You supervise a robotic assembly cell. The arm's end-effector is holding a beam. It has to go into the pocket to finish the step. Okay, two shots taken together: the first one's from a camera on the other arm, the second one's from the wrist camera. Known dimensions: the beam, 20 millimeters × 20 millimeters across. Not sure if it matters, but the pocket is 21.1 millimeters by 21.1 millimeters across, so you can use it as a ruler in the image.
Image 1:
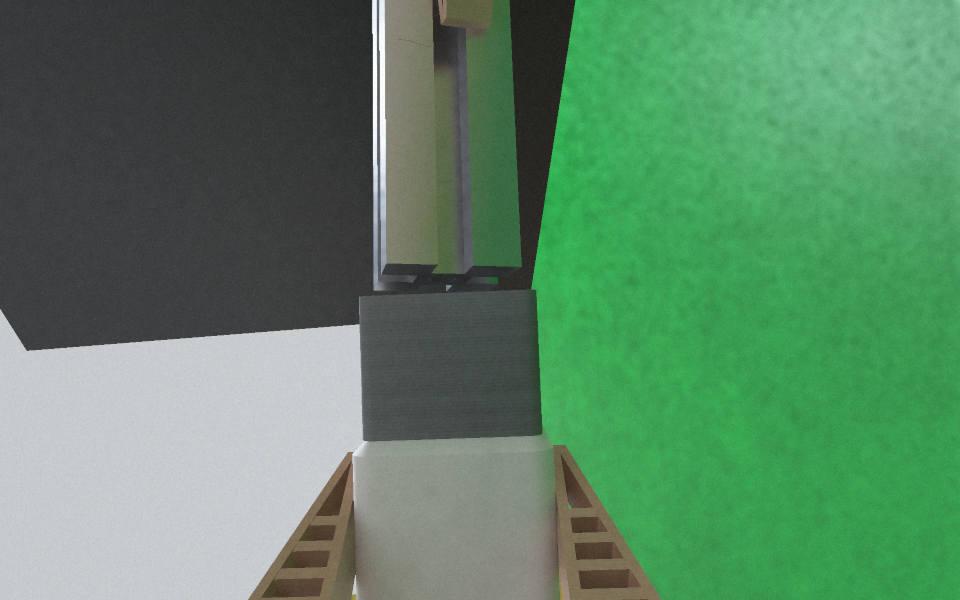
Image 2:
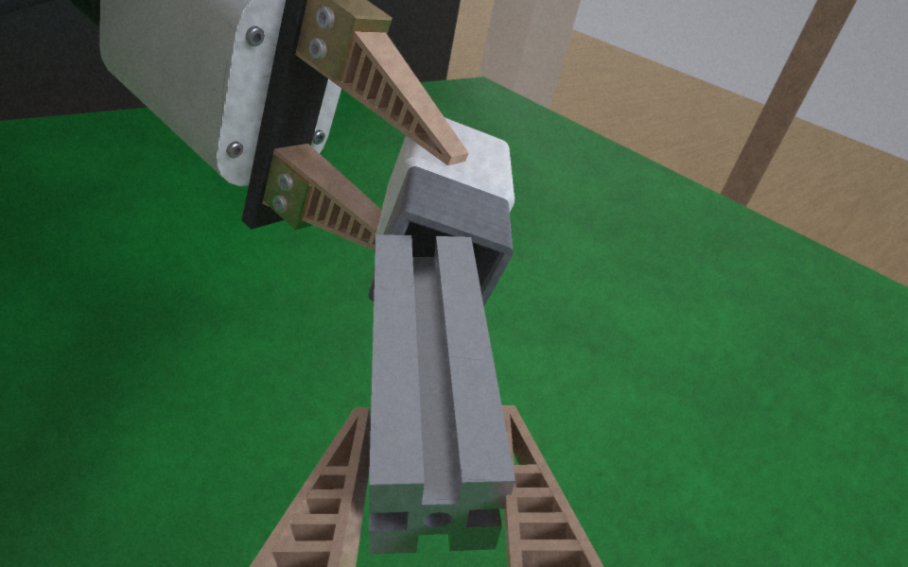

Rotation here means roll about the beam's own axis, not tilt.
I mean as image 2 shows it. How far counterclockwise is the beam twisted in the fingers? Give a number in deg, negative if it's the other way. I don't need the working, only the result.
-7.5
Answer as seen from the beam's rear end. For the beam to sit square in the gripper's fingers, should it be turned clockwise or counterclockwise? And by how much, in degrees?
Counterclockwise, 7.5 deg
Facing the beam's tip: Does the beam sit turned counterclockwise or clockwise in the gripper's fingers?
Counterclockwise
